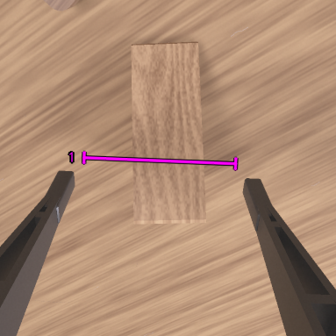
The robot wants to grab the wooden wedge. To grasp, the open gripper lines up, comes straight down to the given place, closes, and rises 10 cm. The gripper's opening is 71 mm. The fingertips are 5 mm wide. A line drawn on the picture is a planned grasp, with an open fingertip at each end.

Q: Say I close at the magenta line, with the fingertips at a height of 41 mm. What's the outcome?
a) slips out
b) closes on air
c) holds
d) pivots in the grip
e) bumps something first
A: b
